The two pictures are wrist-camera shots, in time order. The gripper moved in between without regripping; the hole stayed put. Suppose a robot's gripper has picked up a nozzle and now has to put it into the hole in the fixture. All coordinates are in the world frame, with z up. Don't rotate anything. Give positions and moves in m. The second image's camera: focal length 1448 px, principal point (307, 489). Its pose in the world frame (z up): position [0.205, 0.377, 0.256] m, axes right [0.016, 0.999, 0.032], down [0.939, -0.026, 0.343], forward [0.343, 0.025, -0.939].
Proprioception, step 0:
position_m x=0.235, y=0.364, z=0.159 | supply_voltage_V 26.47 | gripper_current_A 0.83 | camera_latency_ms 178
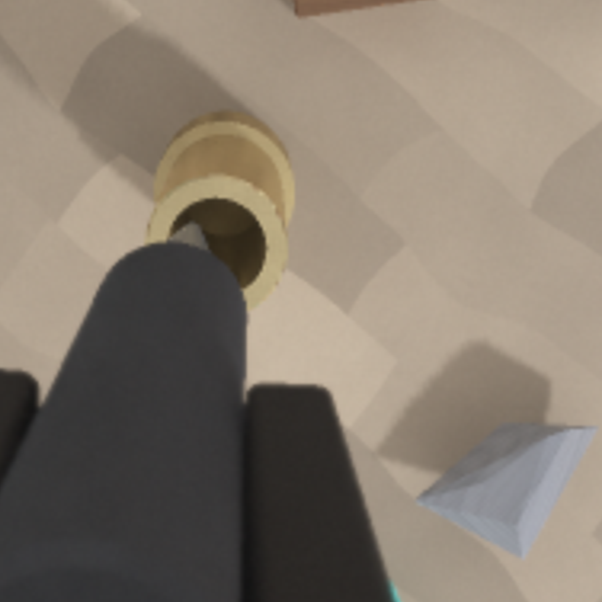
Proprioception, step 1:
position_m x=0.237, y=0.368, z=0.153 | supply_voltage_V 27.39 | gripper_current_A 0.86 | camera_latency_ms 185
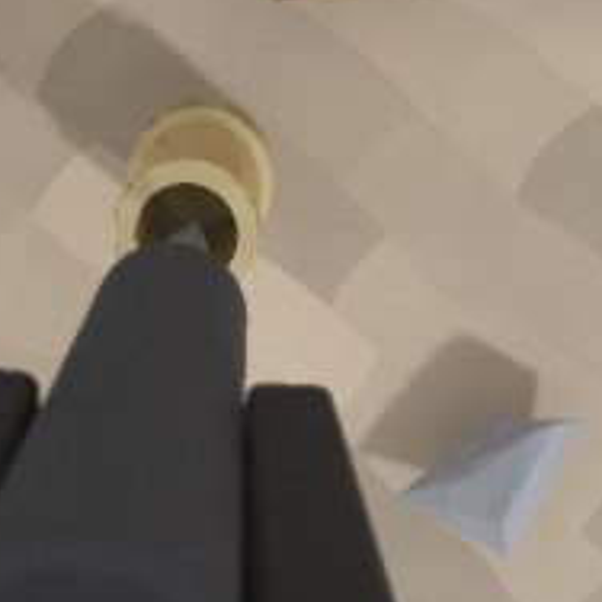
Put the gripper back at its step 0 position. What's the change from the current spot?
x=-0.002, y=-0.004, z=0.006

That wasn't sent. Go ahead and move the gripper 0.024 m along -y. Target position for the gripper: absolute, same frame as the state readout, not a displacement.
x=0.237, y=0.344, z=0.153
